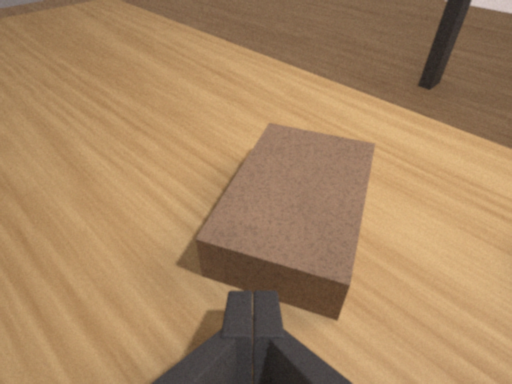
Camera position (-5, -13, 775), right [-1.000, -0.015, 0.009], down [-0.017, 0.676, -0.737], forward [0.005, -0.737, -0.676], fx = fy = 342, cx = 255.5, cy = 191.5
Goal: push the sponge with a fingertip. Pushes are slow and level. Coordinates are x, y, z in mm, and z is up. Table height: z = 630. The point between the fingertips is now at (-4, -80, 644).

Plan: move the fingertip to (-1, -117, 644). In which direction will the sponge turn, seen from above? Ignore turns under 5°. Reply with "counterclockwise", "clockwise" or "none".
clockwise
